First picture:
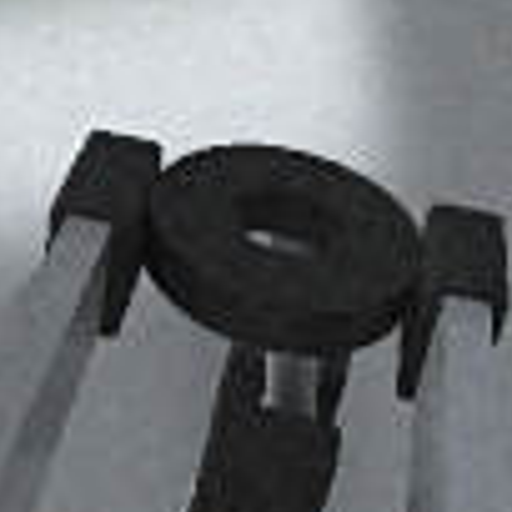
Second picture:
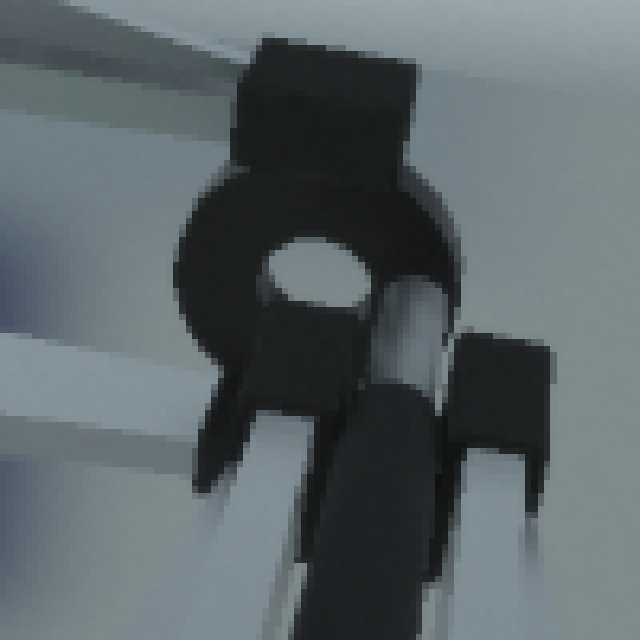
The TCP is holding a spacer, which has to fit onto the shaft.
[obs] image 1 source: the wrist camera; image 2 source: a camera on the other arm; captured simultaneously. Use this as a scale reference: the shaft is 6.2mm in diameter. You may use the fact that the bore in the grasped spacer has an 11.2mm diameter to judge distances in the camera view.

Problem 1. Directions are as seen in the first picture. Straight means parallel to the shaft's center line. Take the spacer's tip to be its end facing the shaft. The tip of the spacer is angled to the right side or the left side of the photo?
It is angled to the left side.
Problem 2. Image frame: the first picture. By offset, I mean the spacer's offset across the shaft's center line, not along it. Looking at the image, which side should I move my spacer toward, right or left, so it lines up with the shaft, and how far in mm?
Right, 2.0 mm
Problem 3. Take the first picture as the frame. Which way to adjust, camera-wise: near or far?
Far.
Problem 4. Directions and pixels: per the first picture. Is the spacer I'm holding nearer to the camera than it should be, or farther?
It's nearer than it should be.
